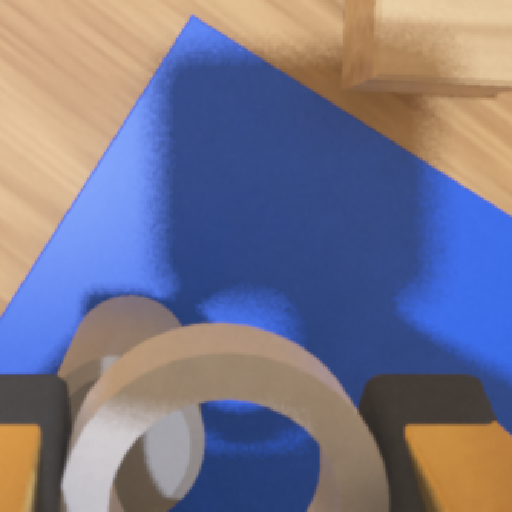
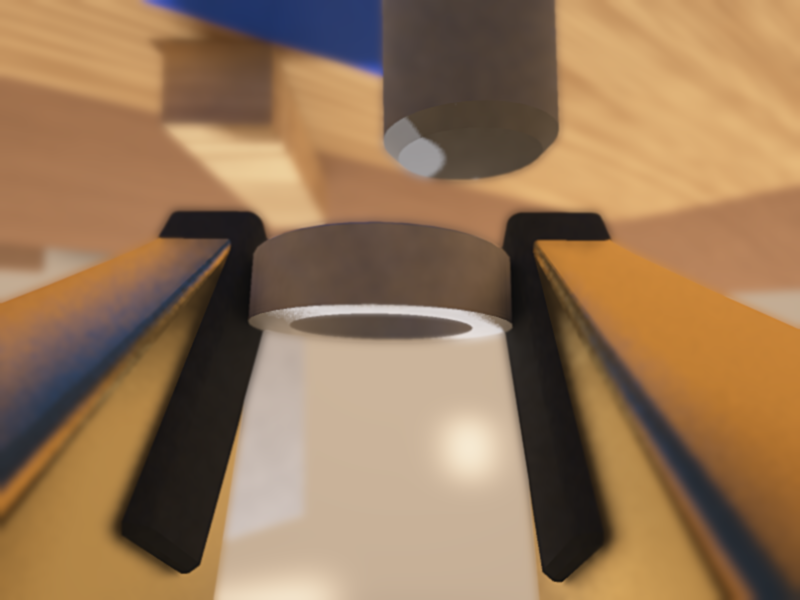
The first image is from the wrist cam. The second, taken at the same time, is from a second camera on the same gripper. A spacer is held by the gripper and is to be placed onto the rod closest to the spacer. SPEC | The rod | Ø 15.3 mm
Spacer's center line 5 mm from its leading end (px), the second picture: (381, 318)
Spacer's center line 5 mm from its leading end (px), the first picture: (223, 503)
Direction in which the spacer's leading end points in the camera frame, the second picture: [0.01, -0.98, 0.20]
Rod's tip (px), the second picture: (469, 158)
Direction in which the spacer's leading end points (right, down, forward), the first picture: [0.00, -0.12, 0.99]
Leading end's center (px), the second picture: (383, 264)
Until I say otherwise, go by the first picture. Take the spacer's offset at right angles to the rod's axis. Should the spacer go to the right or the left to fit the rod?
It should go to the left.
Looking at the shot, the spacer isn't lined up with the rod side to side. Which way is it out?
Right
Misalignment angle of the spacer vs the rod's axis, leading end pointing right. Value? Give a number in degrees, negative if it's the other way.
-1
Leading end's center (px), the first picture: (216, 464)
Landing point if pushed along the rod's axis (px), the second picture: (382, 168)
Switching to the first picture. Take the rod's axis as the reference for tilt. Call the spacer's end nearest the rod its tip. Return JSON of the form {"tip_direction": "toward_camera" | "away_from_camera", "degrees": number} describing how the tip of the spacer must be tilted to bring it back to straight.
{"tip_direction": "away_from_camera", "degrees": 8}
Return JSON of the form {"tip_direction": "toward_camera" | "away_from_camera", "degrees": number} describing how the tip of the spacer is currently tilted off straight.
{"tip_direction": "toward_camera", "degrees": 8}
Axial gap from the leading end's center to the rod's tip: 9.1 mm
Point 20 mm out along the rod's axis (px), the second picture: (473, 386)
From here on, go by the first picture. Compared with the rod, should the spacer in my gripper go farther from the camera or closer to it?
It should go farther from the camera.
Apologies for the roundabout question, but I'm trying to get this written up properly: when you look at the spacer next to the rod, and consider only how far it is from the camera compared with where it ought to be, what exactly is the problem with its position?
It's too close to the camera
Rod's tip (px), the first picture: (119, 445)
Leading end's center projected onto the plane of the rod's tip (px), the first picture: (207, 422)
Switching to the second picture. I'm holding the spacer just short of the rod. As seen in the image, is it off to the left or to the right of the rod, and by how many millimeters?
To the left, 7.9 mm
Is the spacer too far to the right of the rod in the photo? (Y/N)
N
